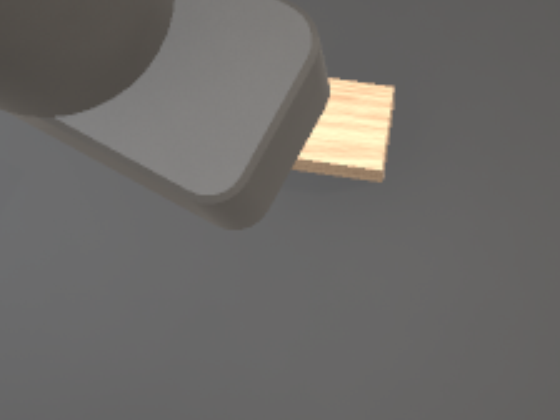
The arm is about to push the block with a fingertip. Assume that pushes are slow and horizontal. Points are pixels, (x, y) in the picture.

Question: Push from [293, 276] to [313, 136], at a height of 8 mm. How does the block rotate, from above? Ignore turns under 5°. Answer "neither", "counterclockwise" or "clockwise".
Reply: clockwise
